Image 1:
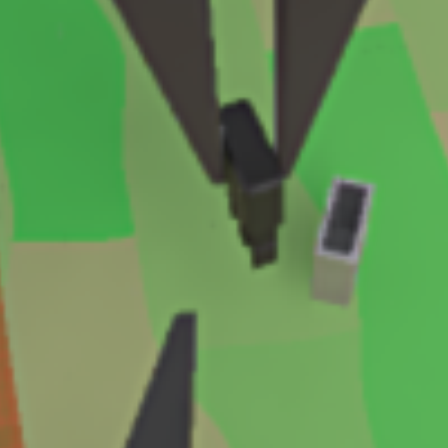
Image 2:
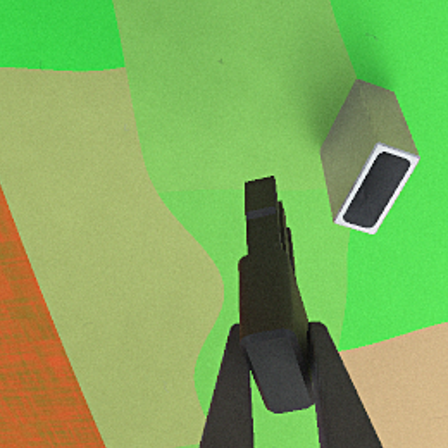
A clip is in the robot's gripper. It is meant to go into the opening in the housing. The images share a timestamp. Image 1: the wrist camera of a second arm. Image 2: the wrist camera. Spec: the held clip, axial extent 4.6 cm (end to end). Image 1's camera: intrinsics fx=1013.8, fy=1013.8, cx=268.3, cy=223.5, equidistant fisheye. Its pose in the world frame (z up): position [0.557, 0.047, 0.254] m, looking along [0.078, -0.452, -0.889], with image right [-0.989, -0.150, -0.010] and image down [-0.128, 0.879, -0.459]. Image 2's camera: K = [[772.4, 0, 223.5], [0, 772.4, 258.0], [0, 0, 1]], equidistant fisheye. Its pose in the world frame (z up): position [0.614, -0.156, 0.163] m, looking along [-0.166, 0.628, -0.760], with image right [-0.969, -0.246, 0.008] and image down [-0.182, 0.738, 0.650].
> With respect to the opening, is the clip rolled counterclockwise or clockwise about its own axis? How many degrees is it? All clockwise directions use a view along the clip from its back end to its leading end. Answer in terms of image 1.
Counterclockwise, 36 degrees

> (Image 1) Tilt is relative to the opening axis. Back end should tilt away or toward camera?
away

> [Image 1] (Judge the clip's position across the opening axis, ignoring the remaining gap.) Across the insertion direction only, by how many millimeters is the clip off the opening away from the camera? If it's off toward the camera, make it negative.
-7.0 mm

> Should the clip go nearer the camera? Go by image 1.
No

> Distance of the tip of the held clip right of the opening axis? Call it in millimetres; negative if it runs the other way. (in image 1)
-22.5

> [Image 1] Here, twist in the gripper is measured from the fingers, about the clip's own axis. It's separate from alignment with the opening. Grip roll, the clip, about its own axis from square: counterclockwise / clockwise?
Counterclockwise
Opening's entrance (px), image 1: (344, 217)
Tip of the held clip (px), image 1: (253, 237)
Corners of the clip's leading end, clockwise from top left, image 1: (229, 214), (253, 205), (278, 261), (253, 270)
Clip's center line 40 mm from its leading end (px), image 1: (248, 158)
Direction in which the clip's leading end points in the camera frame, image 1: [0.01, 0.43, 0.90]
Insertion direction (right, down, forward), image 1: [0.01, 0.46, 0.89]
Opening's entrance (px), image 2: (376, 191)
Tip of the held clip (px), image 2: (268, 208)
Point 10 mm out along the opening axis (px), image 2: (384, 219)
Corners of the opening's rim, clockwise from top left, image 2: (380, 149), (413, 161), (372, 230), (340, 220)
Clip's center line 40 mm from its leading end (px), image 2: (278, 349)
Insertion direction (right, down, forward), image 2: [-0.01, -0.65, 0.76]
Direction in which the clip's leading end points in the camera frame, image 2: [0.00, -0.67, 0.74]
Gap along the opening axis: 1.2 mm
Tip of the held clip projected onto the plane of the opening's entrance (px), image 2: (268, 205)
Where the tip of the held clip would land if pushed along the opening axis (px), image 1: (253, 239)

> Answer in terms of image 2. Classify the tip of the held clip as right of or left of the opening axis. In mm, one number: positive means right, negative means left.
-23.5

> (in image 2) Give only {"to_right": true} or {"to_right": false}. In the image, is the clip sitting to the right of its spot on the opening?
{"to_right": false}
